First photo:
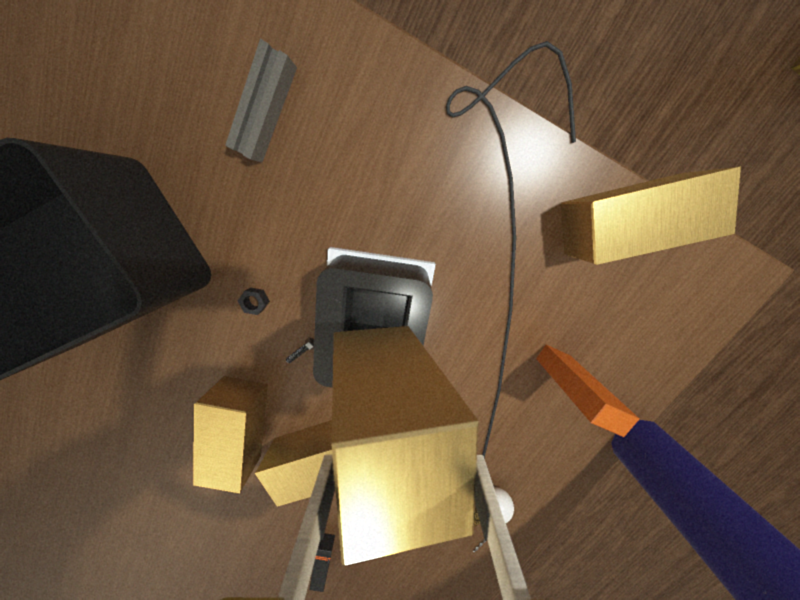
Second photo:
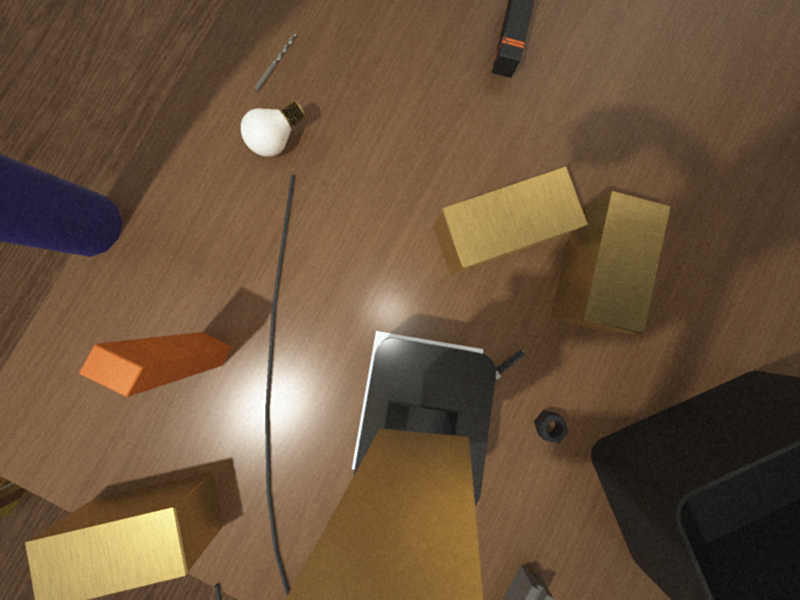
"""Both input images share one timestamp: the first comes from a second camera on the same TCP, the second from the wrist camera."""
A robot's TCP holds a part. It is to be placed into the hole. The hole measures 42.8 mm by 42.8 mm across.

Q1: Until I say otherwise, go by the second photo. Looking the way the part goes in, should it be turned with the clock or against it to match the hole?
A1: With it
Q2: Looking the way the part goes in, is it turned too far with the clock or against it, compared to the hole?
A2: Against it
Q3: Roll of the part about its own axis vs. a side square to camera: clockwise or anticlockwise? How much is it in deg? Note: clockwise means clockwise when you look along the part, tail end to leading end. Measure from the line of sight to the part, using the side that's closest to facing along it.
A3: Anticlockwise, 9.2°
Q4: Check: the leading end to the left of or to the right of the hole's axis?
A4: Left
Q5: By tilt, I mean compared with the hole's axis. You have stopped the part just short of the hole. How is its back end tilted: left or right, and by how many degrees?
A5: Left, 15.0°
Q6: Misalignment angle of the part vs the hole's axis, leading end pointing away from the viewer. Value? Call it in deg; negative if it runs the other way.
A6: -3.8
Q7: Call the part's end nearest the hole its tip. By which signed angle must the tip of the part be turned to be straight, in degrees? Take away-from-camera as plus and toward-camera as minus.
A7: +3.8°
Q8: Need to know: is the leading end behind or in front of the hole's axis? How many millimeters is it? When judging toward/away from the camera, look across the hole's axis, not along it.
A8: In front, 4.0 mm
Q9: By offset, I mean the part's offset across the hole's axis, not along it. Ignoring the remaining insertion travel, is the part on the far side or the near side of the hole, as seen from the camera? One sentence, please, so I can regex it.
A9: It is on the near side.
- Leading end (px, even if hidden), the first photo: (373, 362)
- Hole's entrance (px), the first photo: (374, 321)
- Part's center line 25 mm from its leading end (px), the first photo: (379, 385)
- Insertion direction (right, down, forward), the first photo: [0.02, -0.37, 0.93]
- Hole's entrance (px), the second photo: (419, 444)
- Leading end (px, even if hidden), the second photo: (422, 475)
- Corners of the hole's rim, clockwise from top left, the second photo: (391, 403), (458, 414), (448, 486), (379, 475)
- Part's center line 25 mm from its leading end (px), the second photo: (415, 514)
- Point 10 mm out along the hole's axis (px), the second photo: (421, 451)
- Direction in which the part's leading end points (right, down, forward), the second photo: [0.18, -0.03, 0.98]
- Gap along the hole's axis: 46.5 mm
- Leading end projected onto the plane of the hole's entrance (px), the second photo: (413, 439)
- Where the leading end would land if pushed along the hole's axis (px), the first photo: (380, 325)
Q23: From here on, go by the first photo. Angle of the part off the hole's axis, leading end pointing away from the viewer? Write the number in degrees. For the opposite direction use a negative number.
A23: 10.9
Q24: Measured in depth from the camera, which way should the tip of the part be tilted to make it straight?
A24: Toward the camera
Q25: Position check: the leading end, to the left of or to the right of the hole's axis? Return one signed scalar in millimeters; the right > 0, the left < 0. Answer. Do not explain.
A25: 4.5
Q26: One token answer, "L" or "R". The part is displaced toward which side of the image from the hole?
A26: R
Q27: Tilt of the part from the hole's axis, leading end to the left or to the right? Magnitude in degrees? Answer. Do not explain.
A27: Left, 11.1°
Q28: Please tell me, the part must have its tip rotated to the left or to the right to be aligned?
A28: To the right.
